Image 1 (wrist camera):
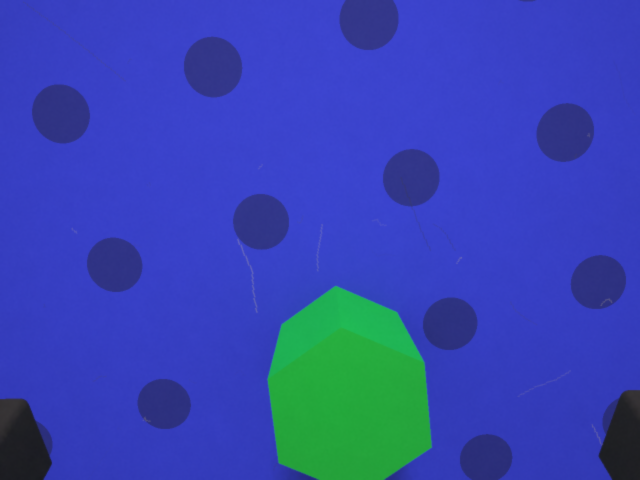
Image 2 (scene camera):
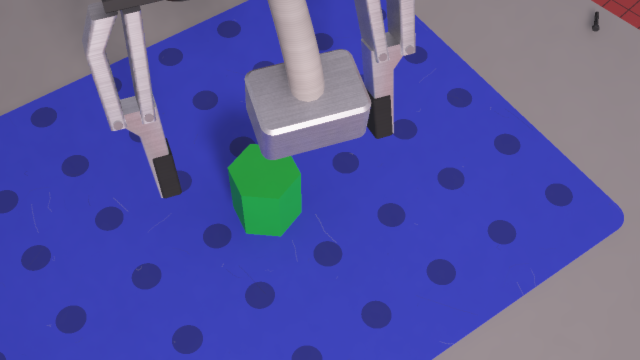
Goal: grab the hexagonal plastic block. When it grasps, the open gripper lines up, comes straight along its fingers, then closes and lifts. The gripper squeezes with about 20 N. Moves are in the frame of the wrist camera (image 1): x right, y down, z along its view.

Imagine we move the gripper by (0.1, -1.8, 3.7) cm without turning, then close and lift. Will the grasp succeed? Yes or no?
Yes

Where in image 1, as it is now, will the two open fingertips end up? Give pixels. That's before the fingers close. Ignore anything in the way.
(124, 309) and (531, 303)

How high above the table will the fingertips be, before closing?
2.1 cm

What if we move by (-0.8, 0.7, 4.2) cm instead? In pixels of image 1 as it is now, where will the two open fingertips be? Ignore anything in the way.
(99, 397) and (491, 392)
